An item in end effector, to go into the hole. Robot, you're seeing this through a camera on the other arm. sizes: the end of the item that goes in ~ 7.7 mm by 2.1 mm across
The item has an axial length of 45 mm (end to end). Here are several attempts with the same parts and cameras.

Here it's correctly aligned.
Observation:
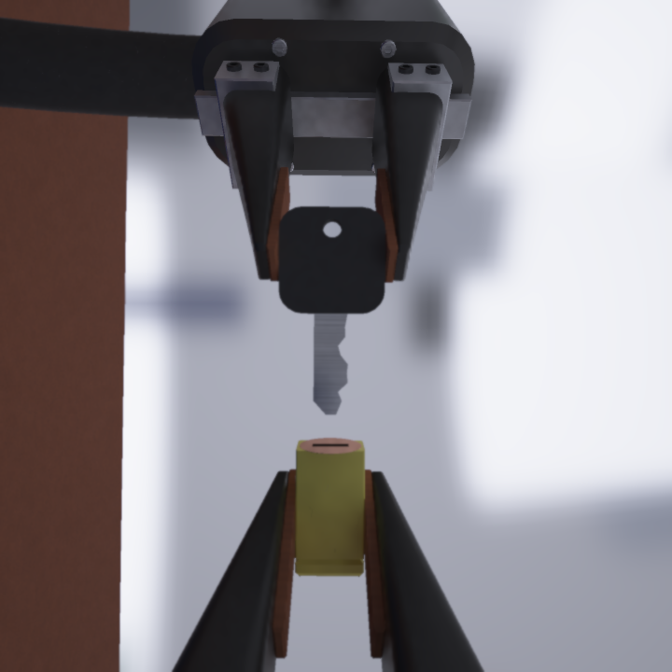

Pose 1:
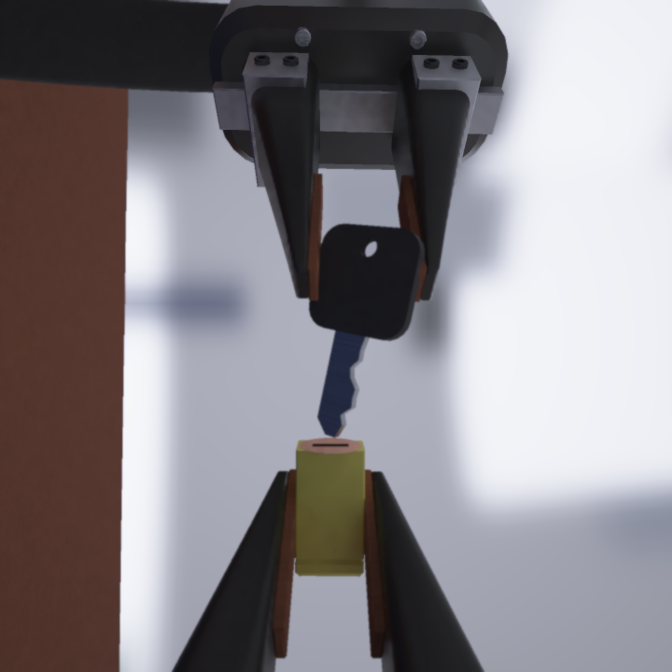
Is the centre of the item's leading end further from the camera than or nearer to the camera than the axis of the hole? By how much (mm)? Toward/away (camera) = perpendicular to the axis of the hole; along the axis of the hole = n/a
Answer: Nearer, 3 mm
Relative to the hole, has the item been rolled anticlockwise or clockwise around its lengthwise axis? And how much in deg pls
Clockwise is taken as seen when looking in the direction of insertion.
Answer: Clockwise, 30°
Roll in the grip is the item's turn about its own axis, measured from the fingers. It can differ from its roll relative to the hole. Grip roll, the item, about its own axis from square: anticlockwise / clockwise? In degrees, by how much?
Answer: Clockwise, 29°
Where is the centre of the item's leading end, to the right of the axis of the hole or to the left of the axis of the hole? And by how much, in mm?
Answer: 0 mm

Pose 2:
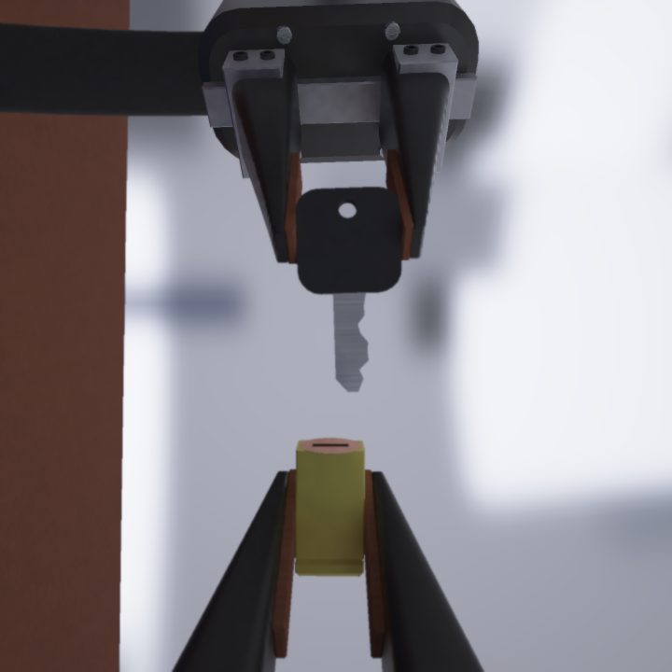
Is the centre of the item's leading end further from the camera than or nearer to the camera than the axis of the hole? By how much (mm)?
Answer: Further, 2 mm
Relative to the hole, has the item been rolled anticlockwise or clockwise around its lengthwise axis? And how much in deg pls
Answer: Clockwise, 1°
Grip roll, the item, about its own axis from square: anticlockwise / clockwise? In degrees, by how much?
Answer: 0°
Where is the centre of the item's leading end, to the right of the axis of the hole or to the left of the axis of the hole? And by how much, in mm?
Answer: Right, 5 mm

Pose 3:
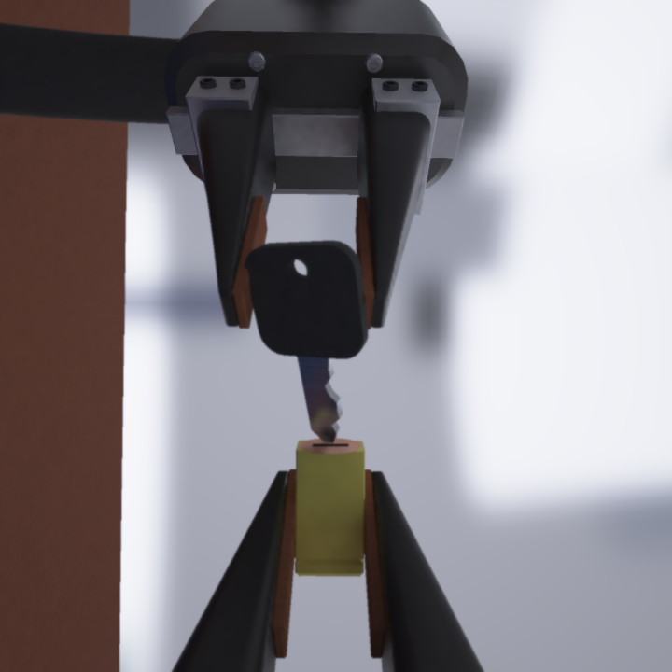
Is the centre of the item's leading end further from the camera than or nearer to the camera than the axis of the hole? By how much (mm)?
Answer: Further, 3 mm
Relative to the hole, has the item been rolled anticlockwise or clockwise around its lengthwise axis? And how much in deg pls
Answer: Clockwise, 24°
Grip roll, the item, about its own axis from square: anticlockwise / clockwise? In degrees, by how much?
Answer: Clockwise, 22°
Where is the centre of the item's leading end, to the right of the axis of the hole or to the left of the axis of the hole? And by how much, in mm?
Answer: 0 mm

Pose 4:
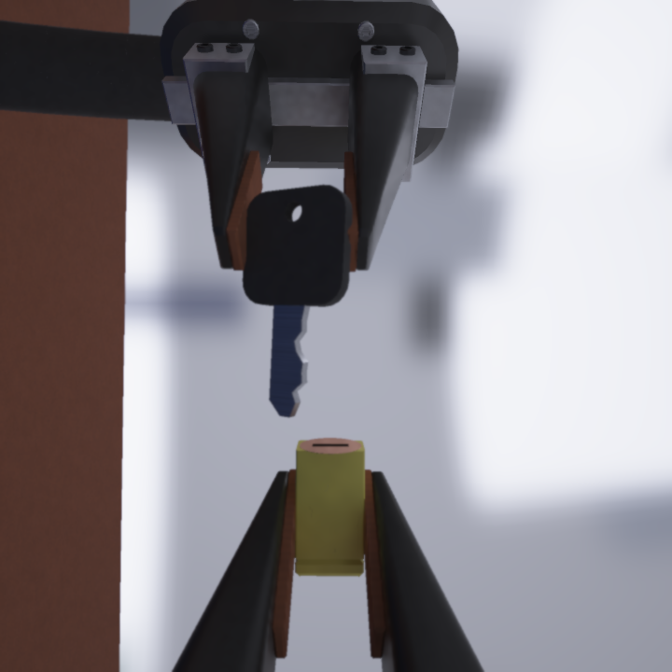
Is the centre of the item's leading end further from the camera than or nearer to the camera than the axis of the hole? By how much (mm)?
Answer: Nearer, 9 mm
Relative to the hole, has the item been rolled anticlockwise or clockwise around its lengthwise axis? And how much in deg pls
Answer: Clockwise, 27°
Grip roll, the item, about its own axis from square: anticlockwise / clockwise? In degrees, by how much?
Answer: Clockwise, 27°
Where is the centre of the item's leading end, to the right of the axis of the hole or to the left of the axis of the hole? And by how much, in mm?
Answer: Left, 9 mm

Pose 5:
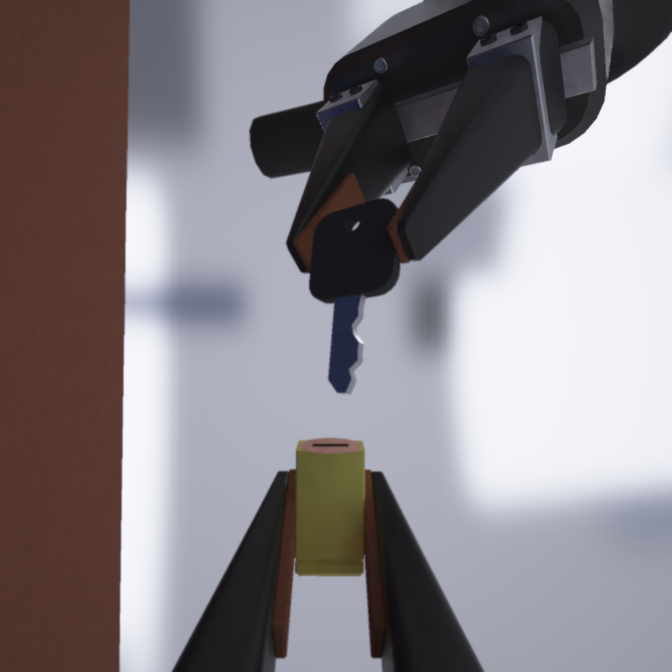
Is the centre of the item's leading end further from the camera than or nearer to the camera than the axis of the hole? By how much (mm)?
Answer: Nearer, 2 mm
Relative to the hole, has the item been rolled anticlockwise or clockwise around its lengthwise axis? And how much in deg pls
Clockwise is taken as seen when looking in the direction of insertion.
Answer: Clockwise, 35°
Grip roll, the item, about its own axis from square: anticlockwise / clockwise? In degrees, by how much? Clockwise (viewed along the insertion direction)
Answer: Clockwise, 1°
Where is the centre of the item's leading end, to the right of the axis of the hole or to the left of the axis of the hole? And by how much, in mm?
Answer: Right, 3 mm

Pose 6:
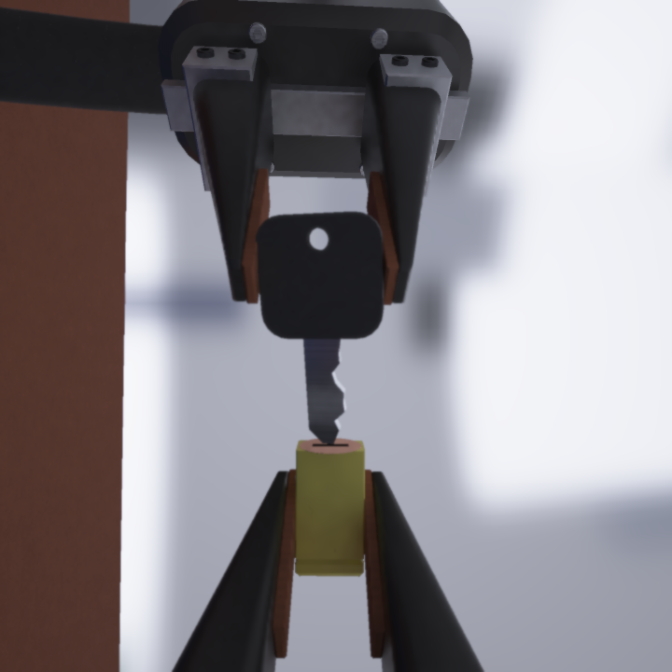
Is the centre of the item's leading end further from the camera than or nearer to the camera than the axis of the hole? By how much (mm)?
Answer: Nearer, 7 mm
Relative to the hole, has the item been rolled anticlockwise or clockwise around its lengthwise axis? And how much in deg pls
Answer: Clockwise, 9°
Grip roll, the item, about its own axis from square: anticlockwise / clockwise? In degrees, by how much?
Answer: Clockwise, 12°
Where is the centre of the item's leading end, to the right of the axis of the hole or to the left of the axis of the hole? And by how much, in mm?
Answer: 0 mm

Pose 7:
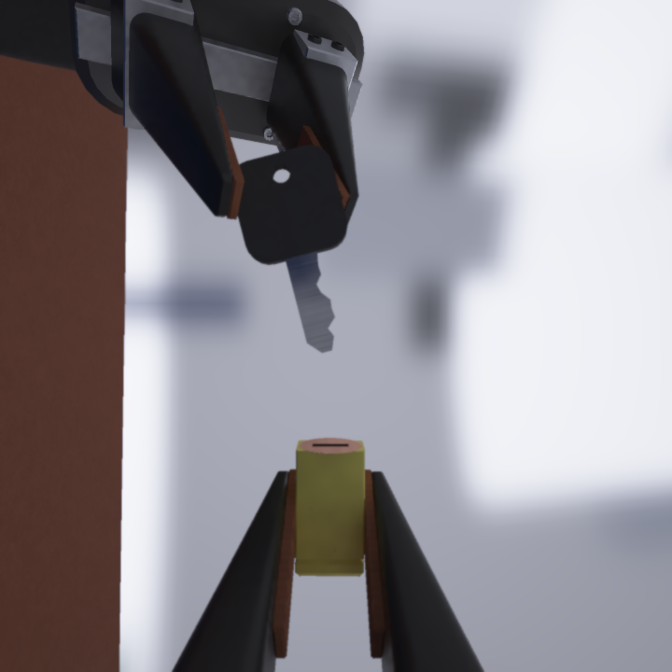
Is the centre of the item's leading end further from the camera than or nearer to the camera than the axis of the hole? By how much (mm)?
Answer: Further, 2 mm
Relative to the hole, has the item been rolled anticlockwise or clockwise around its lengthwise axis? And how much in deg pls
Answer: Clockwise, 1°
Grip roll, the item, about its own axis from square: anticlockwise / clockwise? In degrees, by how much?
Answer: Clockwise, 26°
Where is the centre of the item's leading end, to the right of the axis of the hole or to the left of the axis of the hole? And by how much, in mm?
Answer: Left, 1 mm
